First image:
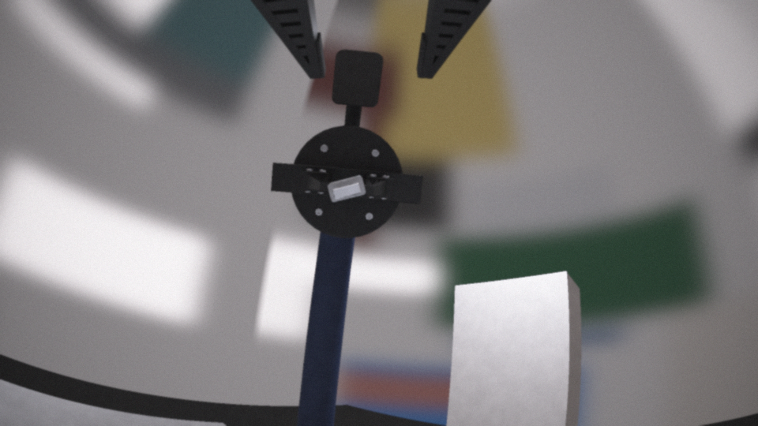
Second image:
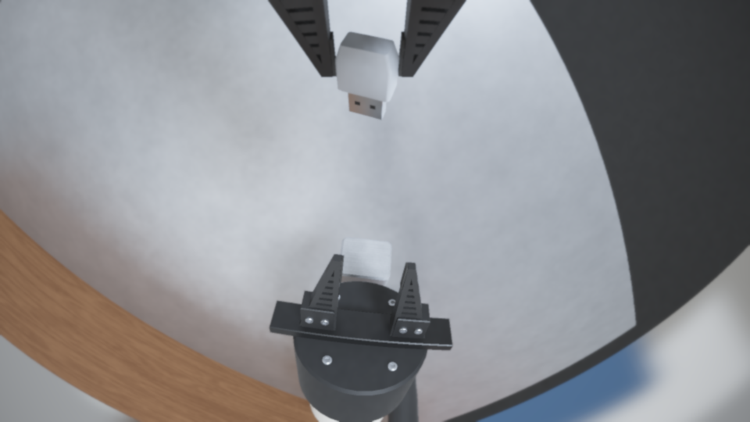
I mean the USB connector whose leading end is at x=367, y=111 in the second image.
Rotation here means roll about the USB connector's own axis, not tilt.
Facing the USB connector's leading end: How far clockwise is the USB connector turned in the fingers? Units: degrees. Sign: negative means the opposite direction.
-19.4

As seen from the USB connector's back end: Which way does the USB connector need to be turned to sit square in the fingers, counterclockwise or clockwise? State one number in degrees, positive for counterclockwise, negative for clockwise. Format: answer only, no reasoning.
19.4
